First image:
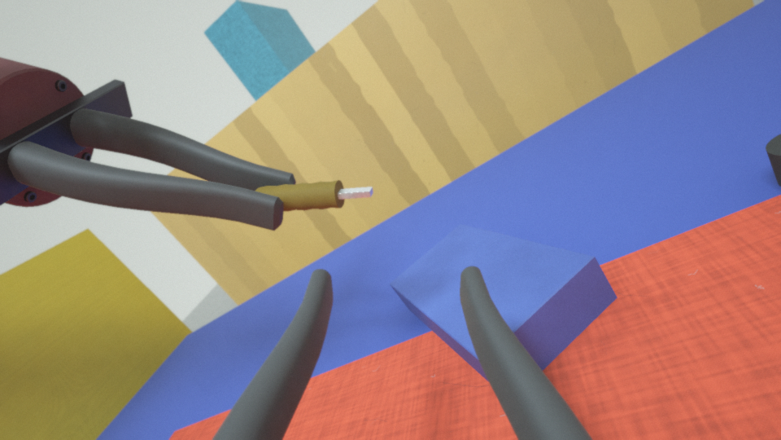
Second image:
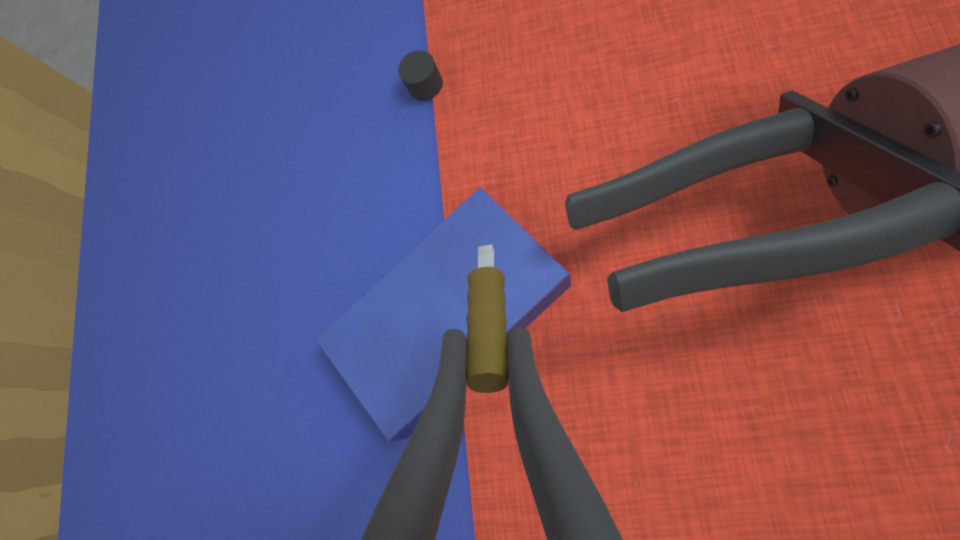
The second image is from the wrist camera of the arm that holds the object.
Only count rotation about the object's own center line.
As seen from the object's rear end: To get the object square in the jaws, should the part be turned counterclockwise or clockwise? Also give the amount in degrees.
Clockwise, 12.6 deg
